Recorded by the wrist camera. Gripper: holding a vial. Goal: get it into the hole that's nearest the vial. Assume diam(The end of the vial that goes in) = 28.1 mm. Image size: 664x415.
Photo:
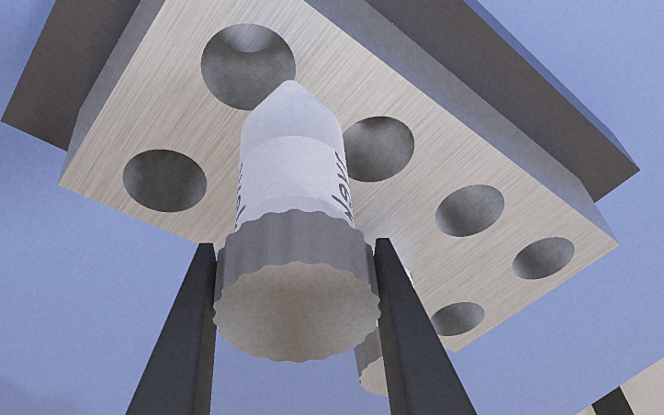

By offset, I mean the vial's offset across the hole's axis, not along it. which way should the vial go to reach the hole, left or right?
left
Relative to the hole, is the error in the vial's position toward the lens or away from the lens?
Away from the lens
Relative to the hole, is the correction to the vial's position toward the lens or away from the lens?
Toward the lens
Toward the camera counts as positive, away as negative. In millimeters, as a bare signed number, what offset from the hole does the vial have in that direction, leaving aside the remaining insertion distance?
-4
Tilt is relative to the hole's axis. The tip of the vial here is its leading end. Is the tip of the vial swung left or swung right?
It's swung right.
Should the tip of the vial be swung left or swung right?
It should be swung left.
